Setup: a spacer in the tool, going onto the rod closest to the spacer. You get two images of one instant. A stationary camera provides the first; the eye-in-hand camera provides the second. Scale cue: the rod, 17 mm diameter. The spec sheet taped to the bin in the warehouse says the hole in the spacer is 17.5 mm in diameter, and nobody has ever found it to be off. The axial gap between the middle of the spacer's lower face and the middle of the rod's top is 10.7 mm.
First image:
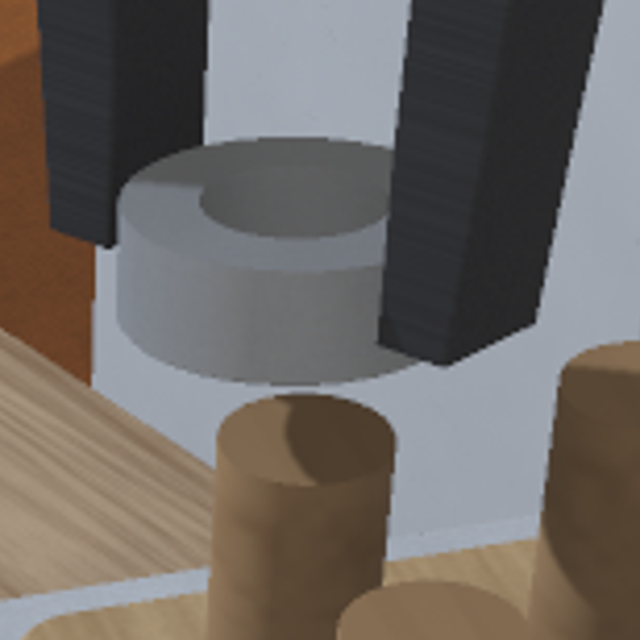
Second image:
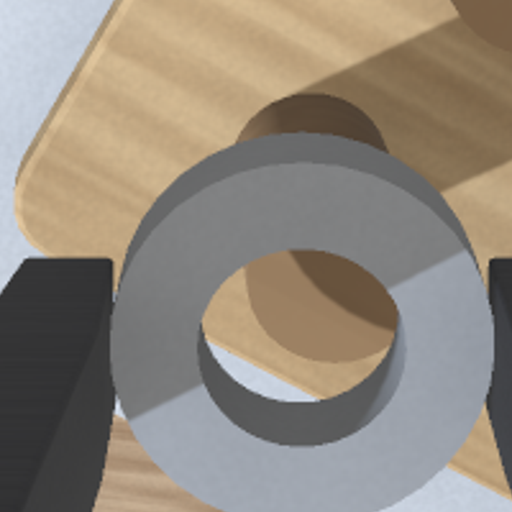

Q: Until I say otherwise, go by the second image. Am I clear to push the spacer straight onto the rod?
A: Not yet. Swing the spacer's back end 3° right and 5° to the far side, pivoting on its leading end. Shift the spacer 4 mm right and 2 mm to the far side. Then slide it straight on.
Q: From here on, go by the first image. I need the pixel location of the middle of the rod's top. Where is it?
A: [306, 438]
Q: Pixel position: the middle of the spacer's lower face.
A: [287, 314]
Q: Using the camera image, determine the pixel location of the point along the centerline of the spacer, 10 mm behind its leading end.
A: [294, 210]
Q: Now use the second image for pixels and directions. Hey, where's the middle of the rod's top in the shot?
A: [337, 278]
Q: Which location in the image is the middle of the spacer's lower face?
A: [299, 309]
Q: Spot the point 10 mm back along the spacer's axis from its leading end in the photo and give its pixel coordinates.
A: [301, 346]
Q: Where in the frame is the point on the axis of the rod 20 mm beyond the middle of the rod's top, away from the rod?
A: [360, 363]
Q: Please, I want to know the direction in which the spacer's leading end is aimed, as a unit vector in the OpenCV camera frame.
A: [0.01, -0.29, 0.96]
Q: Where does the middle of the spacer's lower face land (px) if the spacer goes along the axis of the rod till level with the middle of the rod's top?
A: [290, 266]
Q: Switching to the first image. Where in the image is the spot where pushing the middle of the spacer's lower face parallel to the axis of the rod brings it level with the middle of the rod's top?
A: [280, 416]
